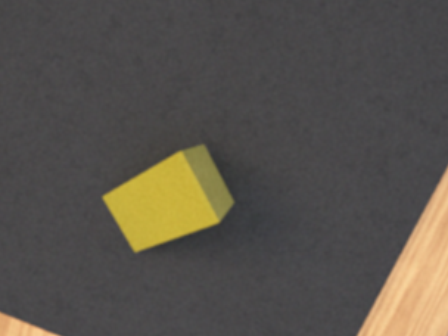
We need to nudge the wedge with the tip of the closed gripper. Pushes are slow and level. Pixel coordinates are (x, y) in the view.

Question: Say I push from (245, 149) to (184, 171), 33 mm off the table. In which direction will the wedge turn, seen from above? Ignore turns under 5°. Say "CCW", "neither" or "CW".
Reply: CCW
